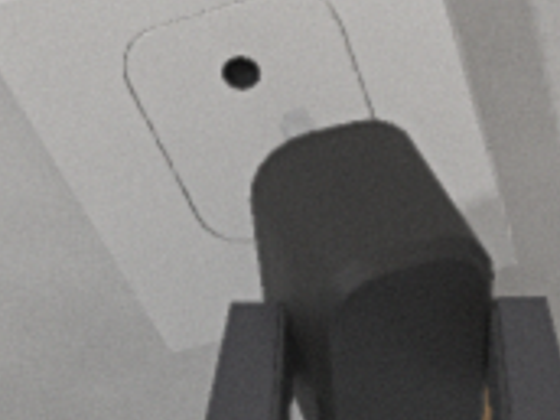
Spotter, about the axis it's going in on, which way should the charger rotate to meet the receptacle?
Counterclockwise

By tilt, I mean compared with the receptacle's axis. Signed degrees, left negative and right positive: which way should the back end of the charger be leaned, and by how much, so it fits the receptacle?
-18°

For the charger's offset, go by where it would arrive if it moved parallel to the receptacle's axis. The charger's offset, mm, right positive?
5 mm

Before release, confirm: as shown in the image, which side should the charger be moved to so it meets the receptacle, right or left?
Left
